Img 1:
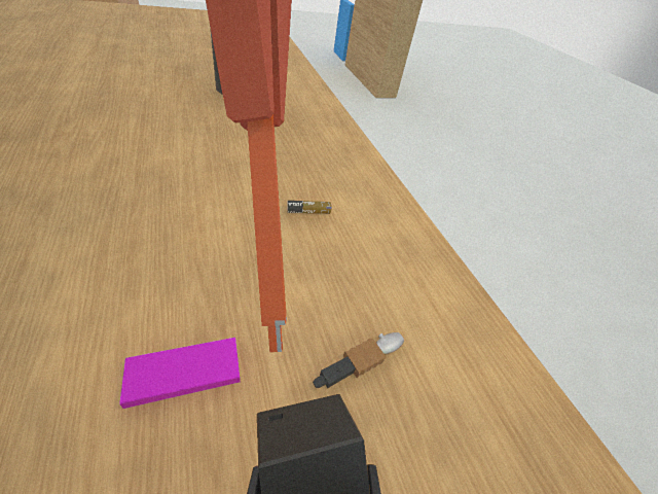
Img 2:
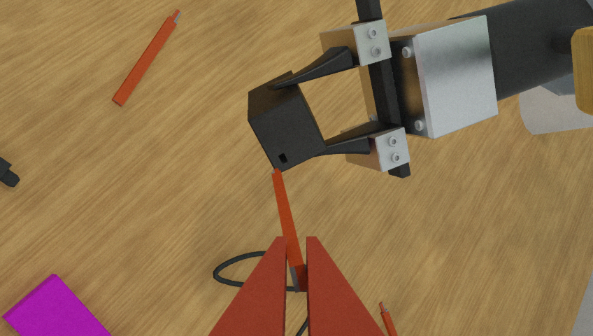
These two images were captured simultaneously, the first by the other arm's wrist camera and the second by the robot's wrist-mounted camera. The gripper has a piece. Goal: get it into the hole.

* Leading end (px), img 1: [276, 350]
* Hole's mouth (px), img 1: [275, 417]
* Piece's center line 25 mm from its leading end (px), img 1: [270, 270]
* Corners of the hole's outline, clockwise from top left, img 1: [268, 416], [282, 413], [283, 418], [268, 421]
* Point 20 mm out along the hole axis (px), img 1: [268, 352]
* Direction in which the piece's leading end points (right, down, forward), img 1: [0.05, 0.99, 0.09]
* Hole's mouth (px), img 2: [283, 158]
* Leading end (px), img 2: [276, 173]
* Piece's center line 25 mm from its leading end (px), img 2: [281, 195]
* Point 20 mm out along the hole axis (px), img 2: [286, 176]
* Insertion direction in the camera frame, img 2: [-0.08, -0.36, 0.93]
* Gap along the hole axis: 19.0 mm
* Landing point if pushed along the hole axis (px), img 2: [274, 156]
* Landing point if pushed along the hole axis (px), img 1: [283, 410]
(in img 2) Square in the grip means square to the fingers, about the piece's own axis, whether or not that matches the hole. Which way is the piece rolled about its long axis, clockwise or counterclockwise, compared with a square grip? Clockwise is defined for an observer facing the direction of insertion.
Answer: Counterclockwise
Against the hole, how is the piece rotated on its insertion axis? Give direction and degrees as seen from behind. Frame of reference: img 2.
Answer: Clockwise 14°
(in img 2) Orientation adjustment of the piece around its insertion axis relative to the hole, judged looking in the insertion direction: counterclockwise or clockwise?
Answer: counterclockwise
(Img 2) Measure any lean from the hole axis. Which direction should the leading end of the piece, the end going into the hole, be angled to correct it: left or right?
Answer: right
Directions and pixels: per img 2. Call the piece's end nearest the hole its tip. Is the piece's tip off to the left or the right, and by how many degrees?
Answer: The left, 2°
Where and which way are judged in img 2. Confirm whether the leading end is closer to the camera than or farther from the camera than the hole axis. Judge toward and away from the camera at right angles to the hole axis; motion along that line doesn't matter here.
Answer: Closer
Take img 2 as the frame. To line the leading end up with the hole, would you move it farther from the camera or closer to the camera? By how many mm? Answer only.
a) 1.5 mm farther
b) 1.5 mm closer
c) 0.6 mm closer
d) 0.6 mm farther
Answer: a
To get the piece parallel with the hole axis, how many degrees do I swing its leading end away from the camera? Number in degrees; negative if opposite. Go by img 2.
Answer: -3
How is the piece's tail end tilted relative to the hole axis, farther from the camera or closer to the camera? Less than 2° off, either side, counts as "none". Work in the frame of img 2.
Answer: Closer
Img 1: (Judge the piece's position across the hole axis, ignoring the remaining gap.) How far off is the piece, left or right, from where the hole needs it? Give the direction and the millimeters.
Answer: 2.5 mm right
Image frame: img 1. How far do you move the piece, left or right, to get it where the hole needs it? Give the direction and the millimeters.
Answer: 2.5 mm left
